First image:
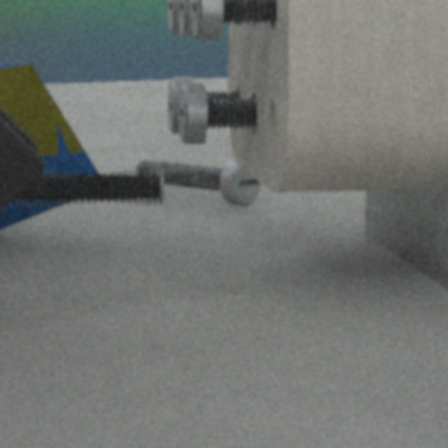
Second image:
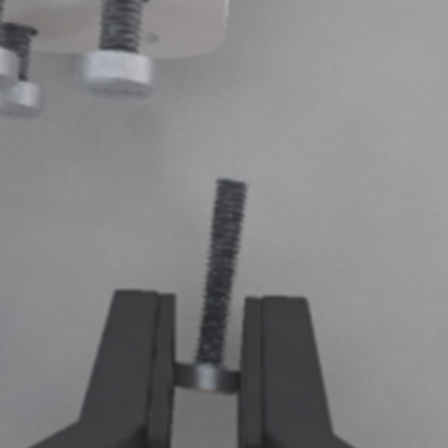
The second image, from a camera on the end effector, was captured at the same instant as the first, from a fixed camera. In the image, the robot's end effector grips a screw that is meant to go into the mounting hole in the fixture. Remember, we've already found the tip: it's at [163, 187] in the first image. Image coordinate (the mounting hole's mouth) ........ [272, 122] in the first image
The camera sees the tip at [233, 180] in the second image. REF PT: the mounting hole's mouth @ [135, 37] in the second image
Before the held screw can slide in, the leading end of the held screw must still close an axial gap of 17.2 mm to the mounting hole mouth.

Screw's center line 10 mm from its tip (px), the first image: [87, 187]
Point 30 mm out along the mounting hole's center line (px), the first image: [62, 124]
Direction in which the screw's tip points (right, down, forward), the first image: [1.00, 0.00, 0.06]
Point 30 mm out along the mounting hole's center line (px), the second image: [116, 260]
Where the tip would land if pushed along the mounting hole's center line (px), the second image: [242, 58]
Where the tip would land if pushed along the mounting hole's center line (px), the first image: [291, 185]
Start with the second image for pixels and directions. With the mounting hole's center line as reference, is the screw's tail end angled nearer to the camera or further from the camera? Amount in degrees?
0.1° further
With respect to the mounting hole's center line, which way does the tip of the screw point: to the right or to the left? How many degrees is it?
3.0° right
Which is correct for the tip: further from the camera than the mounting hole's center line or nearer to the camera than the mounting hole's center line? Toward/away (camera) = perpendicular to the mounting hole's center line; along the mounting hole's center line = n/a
Further
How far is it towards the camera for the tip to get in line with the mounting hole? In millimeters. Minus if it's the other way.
6
